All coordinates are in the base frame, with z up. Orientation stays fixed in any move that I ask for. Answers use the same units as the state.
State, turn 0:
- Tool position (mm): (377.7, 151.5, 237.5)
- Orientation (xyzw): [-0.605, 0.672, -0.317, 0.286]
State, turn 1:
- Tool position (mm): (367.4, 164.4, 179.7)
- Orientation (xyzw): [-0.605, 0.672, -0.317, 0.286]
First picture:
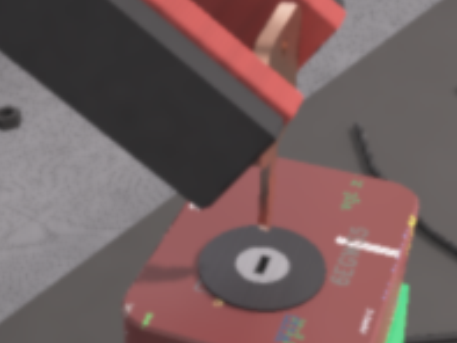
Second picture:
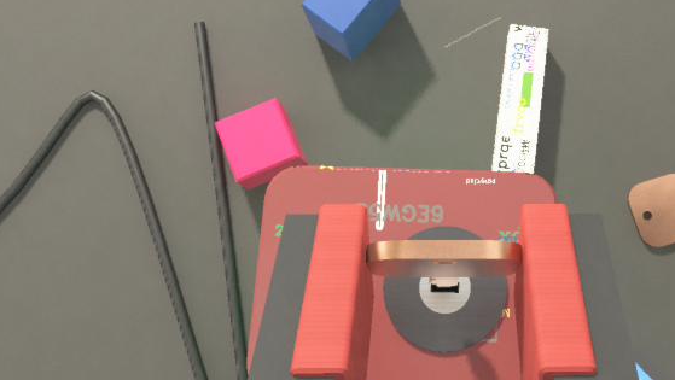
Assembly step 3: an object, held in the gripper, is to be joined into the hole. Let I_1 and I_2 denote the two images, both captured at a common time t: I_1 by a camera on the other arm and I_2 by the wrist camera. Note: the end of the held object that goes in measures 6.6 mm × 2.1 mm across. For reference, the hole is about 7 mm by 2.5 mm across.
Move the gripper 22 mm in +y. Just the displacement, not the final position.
(0.0, 22.0, 0.0)

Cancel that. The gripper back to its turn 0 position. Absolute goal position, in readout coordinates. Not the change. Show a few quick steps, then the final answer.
Now at (367.4, 164.4, 179.7)
Move by (10.3, -12.9, 57.8)
x: 367.4 + 10.3 = 377.7
y: 164.4 - 12.9 = 151.5
z: 179.7 + 57.8 = 237.5
Final answer: (377.7, 151.5, 237.5)
